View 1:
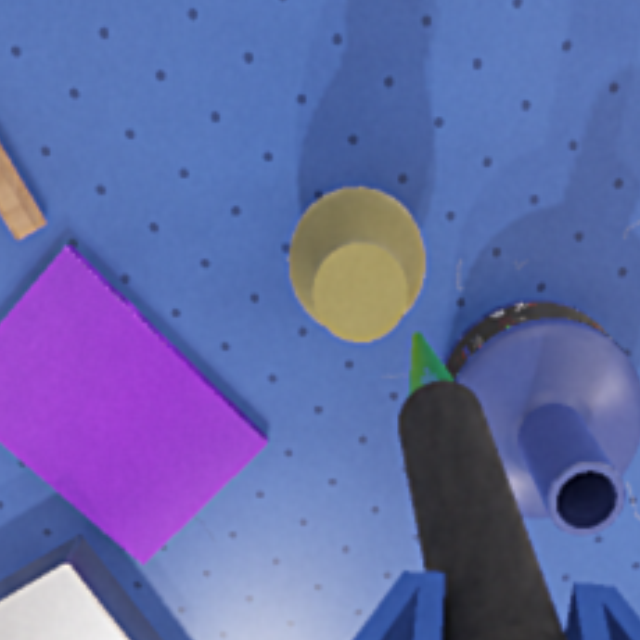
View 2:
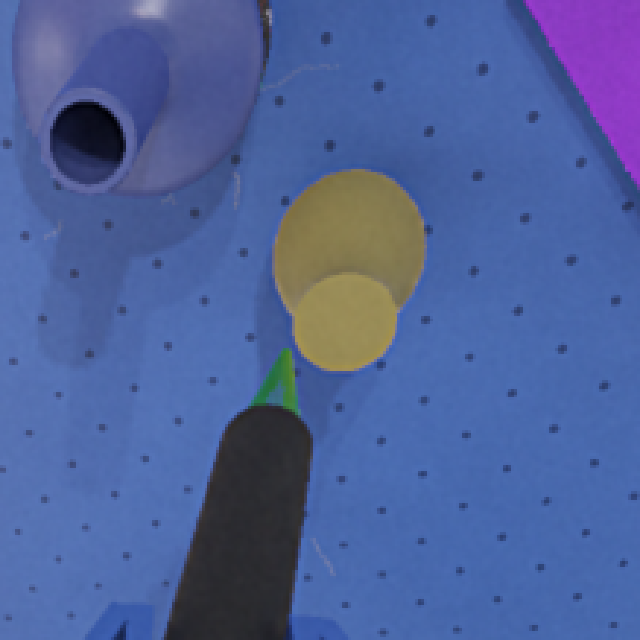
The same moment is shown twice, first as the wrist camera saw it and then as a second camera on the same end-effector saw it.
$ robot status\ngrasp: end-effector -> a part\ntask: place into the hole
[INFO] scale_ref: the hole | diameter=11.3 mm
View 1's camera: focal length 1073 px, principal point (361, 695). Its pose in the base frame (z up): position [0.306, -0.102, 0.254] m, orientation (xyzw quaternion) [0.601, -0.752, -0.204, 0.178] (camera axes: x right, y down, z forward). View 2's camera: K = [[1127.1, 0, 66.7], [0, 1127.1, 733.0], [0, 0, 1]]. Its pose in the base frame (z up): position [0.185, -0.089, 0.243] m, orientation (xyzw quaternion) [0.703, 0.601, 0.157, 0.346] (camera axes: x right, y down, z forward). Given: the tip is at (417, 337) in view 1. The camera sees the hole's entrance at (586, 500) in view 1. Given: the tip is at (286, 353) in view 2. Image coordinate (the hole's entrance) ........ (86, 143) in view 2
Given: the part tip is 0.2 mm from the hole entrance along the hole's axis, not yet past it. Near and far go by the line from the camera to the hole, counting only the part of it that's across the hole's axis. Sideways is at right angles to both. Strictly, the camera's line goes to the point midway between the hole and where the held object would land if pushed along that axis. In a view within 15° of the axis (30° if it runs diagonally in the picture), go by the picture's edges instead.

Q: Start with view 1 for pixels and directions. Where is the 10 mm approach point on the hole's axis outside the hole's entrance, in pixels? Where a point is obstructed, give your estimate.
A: (598, 521)

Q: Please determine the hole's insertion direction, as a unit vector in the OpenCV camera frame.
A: [-0.02, -0.52, 0.85]

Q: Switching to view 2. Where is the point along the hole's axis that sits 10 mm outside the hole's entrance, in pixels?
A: (73, 165)

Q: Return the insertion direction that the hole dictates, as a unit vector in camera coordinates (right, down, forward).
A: [0.20, -0.68, 0.71]

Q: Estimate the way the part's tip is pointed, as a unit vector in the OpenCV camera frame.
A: [0.22, -0.60, 0.77]

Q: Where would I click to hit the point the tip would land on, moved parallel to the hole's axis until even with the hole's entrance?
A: (286, 353)

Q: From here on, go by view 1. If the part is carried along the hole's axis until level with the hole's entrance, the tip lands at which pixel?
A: (417, 337)

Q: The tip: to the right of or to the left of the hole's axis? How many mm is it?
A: left, 15 mm

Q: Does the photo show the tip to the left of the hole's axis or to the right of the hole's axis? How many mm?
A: left, 15 mm

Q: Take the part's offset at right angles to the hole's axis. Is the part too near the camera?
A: Yes

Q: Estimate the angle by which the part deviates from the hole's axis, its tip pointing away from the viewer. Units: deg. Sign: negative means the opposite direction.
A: -5
